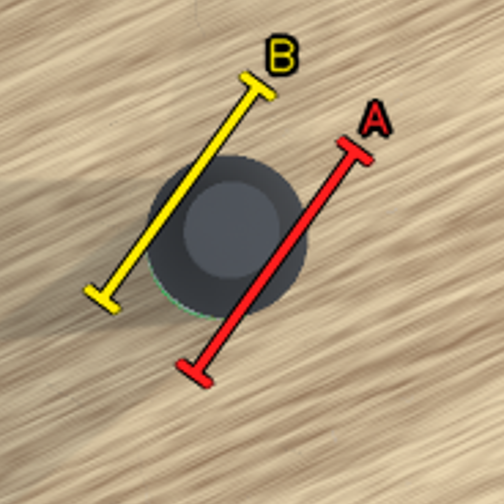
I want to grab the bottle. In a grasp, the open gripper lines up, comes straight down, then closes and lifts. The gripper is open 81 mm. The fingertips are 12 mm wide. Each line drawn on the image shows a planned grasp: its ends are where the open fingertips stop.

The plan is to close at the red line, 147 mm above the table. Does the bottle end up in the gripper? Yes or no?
No
